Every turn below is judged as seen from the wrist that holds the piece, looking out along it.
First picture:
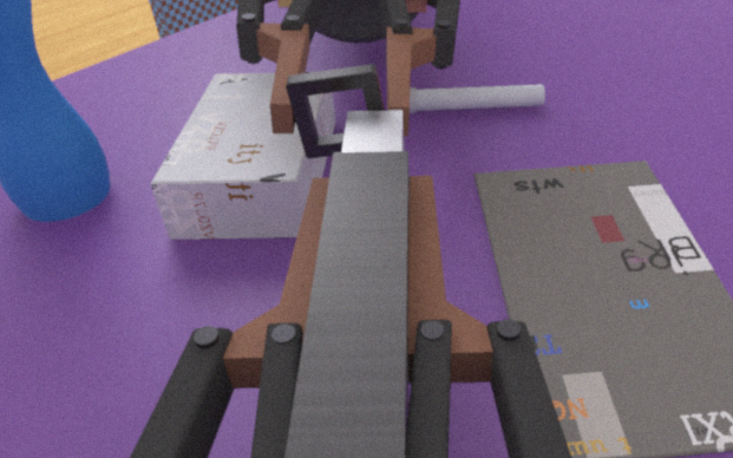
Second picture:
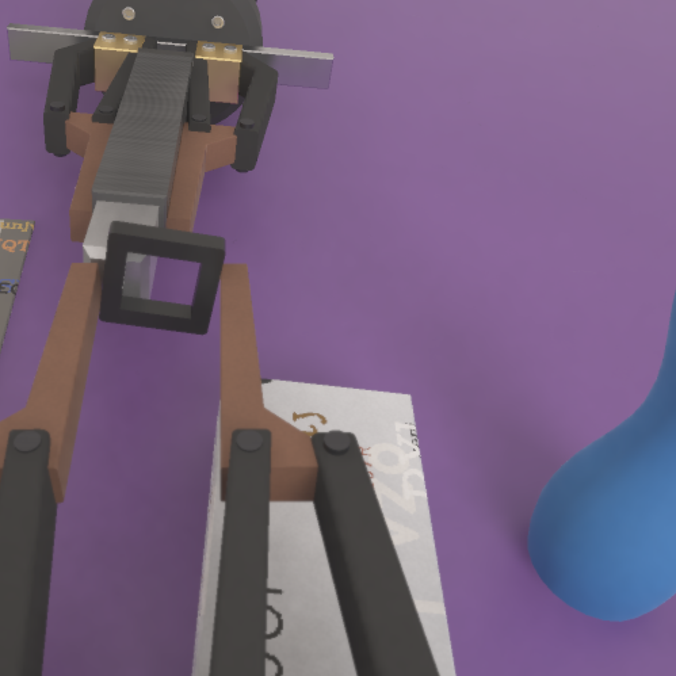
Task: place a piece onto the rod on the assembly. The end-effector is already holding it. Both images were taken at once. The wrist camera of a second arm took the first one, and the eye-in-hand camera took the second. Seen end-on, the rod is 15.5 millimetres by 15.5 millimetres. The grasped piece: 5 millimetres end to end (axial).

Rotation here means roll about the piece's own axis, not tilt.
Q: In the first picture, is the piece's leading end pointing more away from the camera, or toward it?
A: toward
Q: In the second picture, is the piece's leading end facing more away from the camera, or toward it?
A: away
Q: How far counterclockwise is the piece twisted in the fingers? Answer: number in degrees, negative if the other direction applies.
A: -10.3
